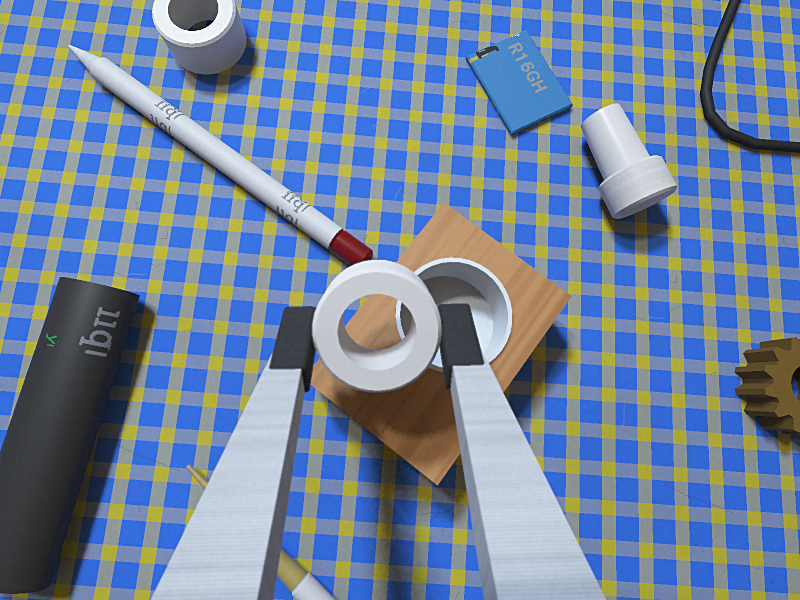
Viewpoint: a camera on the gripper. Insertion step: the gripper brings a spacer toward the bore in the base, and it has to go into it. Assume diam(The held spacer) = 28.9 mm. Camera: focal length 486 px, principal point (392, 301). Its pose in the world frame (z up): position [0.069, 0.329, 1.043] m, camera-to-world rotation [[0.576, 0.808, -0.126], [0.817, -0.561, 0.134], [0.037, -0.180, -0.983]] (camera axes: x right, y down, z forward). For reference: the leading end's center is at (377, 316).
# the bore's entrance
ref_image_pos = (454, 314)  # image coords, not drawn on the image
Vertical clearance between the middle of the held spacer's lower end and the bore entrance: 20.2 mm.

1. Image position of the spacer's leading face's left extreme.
(320, 316)

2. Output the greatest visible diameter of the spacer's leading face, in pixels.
114

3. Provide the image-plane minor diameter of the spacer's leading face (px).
110

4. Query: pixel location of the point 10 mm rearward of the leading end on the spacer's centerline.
(377, 326)

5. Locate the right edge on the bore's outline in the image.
(507, 314)

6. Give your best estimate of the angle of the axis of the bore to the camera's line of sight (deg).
12.9

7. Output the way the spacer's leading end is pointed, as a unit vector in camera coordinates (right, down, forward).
[-0.02, -0.20, 0.98]

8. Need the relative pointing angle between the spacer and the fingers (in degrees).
24.7

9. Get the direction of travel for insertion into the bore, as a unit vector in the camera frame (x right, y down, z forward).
[-0.04, 0.18, 0.98]

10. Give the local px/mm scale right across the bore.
3.3

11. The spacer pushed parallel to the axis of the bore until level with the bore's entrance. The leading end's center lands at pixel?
(377, 326)

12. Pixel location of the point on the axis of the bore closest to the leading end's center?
(467, 302)

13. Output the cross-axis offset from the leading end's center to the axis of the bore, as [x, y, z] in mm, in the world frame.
[10.0, 21.0, 0.0]

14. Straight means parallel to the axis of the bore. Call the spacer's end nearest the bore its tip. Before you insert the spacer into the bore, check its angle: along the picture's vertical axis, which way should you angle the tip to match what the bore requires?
Down

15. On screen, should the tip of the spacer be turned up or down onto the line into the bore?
down

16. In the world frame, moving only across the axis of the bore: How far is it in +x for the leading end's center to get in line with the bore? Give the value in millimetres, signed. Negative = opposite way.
10.0

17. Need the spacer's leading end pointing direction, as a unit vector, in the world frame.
[-0.30, 0.22, -0.93]

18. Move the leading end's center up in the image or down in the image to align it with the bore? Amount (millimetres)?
3.9 mm up
